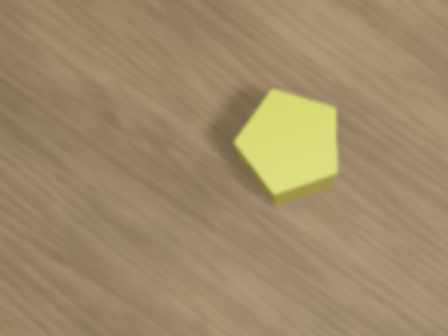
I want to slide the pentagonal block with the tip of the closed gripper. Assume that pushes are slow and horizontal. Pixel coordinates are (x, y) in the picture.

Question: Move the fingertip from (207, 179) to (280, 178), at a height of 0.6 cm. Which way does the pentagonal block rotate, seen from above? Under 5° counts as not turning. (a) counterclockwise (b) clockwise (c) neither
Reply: a

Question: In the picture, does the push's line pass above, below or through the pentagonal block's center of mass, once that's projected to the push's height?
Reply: Below it

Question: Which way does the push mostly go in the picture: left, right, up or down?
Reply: right
